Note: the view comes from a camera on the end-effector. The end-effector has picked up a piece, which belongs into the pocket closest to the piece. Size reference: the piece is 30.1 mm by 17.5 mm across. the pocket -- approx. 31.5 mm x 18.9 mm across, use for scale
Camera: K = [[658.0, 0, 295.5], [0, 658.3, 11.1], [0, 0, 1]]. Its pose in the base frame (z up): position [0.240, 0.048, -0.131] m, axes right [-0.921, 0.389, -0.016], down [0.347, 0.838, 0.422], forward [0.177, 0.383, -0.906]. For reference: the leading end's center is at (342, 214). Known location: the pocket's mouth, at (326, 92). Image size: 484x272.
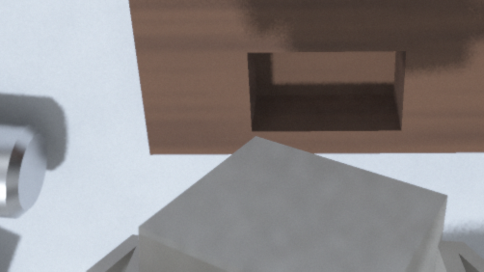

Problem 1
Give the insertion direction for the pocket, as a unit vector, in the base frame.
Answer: [0.00, 0.00, -1.00]
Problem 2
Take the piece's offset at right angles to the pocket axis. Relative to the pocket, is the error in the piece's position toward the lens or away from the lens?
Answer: Toward the lens
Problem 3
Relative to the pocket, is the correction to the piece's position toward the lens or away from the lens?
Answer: Away from the lens
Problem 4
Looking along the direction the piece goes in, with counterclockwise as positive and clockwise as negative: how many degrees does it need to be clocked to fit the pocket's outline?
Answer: 2°
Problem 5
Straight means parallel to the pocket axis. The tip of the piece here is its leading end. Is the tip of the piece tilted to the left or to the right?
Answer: The tip is tilted to the right.
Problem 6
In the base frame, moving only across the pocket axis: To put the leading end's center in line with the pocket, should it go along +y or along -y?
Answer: +y
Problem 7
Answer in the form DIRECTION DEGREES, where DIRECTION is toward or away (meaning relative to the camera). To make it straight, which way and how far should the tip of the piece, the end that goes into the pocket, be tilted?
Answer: toward 11
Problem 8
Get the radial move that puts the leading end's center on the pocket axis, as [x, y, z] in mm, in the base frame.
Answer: [2.5, 2.5, 0.0]
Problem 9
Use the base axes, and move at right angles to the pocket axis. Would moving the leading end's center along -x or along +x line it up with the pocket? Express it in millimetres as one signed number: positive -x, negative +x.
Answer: -2.5
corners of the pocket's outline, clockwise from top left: (247, 52), (406, 51), (401, 130), (251, 131)
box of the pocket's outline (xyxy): [247, 51, 406, 131]
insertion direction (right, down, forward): [0.02, -0.42, 0.91]
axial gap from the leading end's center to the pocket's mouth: 39.0 mm
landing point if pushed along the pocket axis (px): (333, 78)
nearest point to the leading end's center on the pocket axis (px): (333, 231)
